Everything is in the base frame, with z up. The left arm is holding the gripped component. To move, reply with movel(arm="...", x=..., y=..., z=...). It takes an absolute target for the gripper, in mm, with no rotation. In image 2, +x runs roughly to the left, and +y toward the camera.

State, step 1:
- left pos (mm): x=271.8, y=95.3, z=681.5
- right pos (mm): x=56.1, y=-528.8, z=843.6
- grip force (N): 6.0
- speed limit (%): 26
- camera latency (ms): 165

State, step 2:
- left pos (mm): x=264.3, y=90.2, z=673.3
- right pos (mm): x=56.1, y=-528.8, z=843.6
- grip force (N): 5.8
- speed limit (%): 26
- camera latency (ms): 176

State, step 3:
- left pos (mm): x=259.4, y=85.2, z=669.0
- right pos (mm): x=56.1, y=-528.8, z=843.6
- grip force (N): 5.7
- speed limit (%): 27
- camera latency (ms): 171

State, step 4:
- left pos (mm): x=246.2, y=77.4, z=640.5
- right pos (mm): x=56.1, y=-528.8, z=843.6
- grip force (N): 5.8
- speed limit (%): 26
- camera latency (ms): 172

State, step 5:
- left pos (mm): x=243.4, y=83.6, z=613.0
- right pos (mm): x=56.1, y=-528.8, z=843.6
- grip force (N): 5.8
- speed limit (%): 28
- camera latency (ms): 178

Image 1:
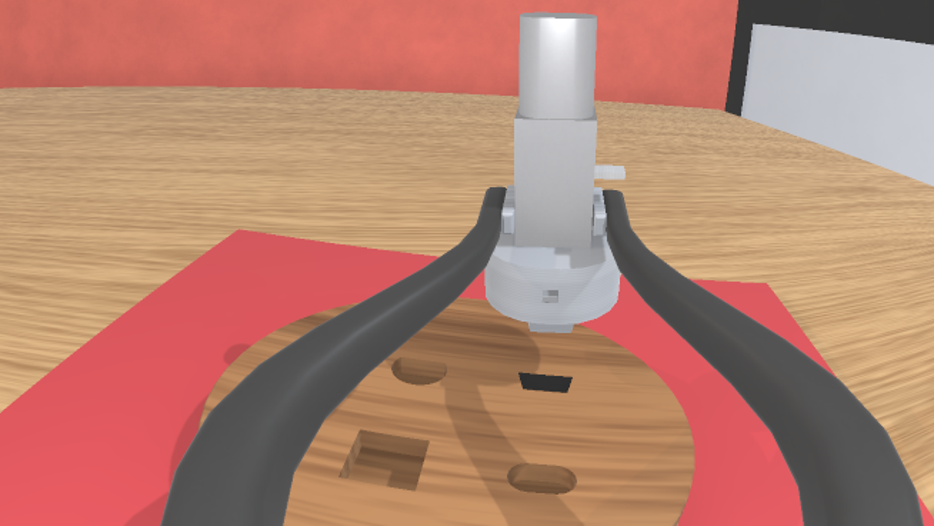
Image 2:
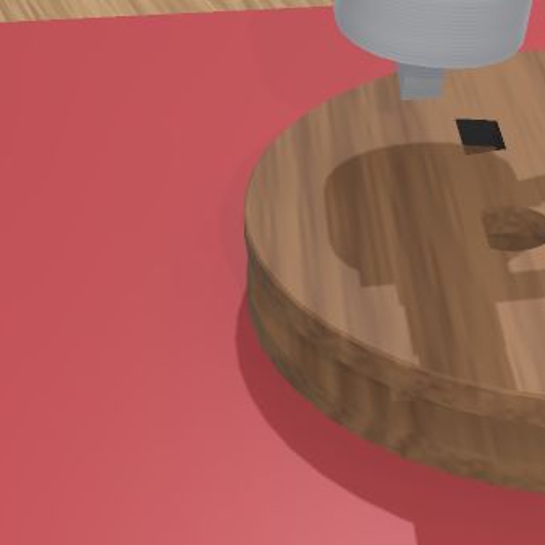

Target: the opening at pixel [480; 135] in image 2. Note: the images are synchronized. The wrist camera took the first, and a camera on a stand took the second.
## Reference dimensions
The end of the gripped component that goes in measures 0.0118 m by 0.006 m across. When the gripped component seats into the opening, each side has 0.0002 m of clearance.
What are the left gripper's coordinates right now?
x=243.4, y=83.6, z=613.0
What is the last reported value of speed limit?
28%
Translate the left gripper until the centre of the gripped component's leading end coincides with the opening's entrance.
movel(arm="left", x=233.5, y=83.8, z=603.7)
